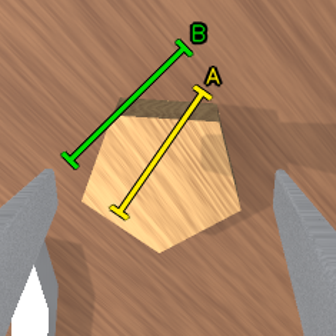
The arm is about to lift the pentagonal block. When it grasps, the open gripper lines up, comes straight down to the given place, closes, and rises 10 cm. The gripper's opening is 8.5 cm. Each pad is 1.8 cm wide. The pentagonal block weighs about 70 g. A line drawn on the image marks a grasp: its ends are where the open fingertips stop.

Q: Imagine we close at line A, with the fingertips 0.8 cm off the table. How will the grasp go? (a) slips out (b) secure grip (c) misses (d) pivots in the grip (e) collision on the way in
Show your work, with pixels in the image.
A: Open fingertips: (119, 212) and (202, 92)
Way in: clear.
The fingers overlap it by 1.8 cm from their tips.
Width at the pads: 7.7 cm
Once gripped, the pads press on it about 20° from head-on.
Weight: about 70 g
Center of mass: (164, 170), 0.6 cm horizontally from the middle of where it's gripped
The pads can hold that.
Answer: b
